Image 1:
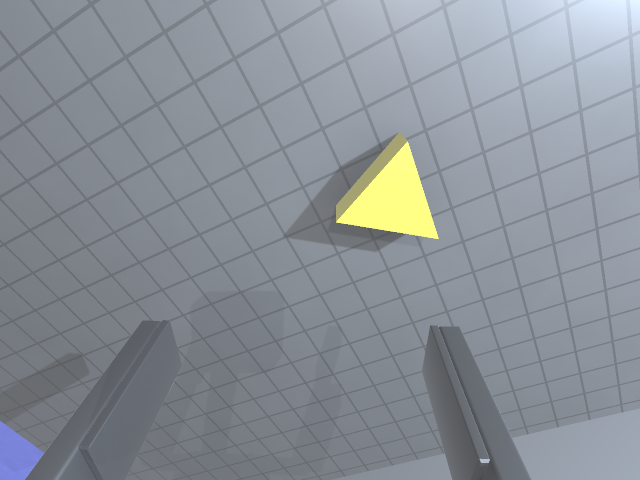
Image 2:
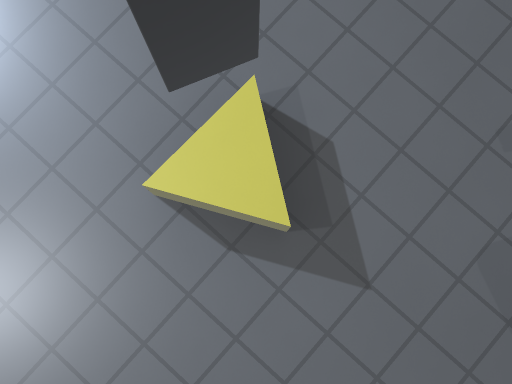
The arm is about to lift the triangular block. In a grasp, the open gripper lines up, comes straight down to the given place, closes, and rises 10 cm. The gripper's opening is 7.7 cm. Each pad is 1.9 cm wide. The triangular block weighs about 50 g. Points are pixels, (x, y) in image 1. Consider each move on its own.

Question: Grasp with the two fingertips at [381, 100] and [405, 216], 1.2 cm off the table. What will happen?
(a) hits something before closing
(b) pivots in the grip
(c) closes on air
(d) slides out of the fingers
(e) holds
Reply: a

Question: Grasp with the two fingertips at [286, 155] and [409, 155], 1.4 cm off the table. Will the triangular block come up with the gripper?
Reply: No
